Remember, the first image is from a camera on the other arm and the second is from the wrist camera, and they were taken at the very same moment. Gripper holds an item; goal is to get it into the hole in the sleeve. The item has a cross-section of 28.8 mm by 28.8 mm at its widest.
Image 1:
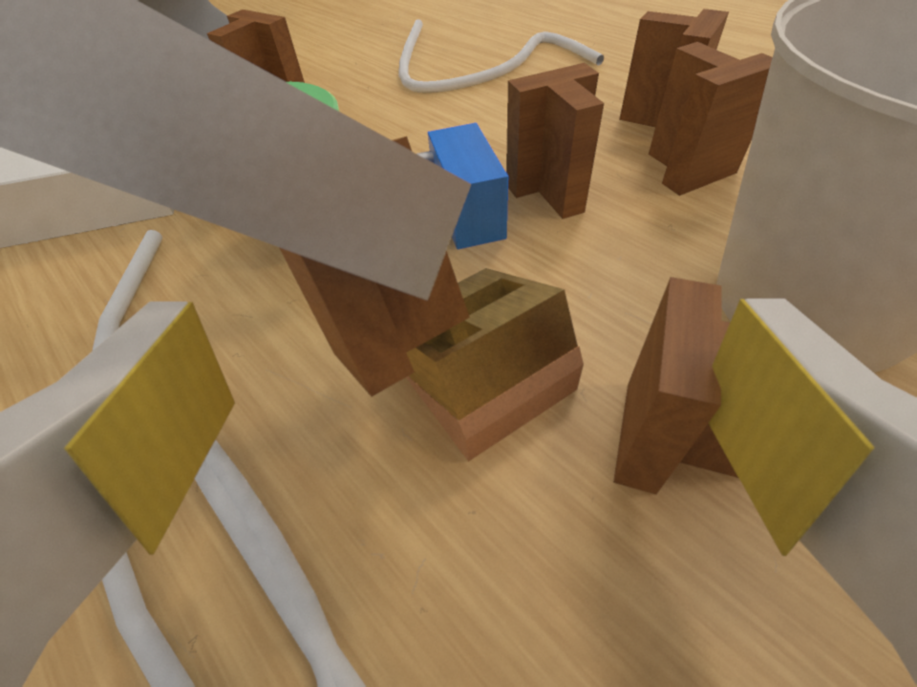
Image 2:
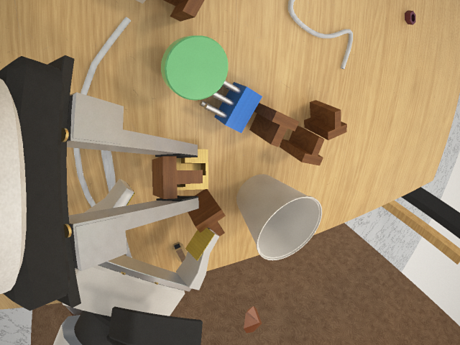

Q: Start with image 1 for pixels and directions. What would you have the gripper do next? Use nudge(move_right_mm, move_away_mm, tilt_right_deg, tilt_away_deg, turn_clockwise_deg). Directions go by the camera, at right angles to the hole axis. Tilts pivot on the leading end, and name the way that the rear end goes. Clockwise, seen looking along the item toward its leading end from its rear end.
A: nudge(15.7, 11.8, 0, 0, 0)
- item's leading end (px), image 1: [407, 341]
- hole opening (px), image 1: [465, 307]
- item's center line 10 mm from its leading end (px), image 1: [390, 302]
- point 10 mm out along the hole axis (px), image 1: [452, 270]
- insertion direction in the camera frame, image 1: [0.31, 0.84, 0.44]
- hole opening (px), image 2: [189, 169]
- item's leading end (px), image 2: [169, 176]
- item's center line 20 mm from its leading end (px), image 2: [175, 177]
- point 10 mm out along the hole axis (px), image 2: [193, 169]
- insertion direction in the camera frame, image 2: [-0.46, 0.01, 0.89]
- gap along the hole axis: 2.0 mm
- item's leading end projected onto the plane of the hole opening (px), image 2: [168, 176]
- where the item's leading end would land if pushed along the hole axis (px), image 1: [410, 349]
